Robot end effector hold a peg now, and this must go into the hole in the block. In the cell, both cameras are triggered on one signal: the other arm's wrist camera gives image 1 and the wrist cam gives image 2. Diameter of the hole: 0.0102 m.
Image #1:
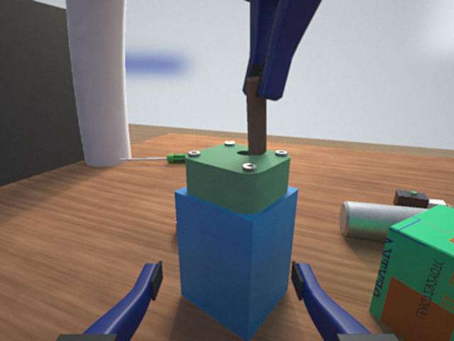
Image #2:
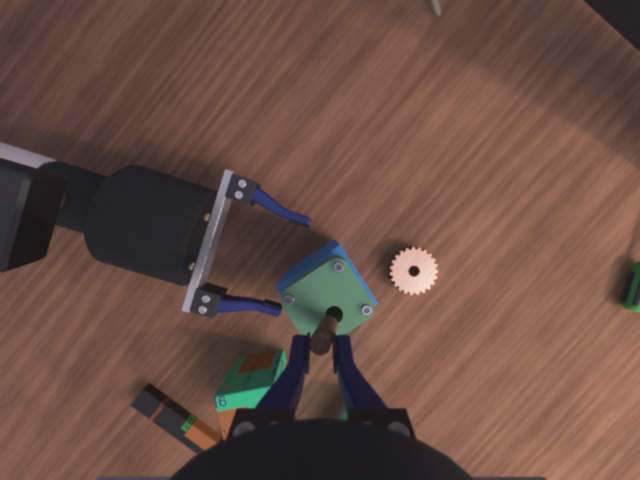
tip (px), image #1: (257, 151)
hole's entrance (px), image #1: (246, 152)
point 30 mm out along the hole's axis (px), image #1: (248, 93)
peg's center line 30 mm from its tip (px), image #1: (256, 93)
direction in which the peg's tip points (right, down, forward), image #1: [0.07, 0.87, 0.49]
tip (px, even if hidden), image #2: (329, 324)
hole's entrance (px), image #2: (334, 314)
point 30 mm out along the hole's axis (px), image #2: (337, 337)
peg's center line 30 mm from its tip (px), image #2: (321, 339)
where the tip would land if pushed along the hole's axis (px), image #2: (329, 323)
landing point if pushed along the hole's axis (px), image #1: (257, 153)
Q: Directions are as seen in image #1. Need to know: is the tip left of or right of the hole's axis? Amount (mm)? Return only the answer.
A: right, 6 mm
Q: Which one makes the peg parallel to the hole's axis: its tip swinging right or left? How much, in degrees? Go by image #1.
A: left, 4°
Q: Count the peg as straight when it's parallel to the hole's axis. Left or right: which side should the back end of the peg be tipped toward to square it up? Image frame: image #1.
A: Right
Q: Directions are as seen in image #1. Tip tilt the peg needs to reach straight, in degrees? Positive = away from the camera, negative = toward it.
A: -11°
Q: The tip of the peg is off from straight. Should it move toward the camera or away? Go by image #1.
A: toward
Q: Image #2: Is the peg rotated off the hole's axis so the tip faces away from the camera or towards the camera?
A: away
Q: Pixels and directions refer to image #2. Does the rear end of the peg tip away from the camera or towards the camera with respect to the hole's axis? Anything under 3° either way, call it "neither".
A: towards
